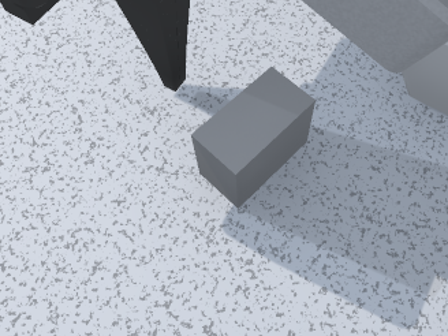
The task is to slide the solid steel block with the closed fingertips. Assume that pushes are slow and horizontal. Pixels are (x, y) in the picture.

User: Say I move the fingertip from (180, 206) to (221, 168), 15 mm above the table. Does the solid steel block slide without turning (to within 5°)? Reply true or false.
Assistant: true
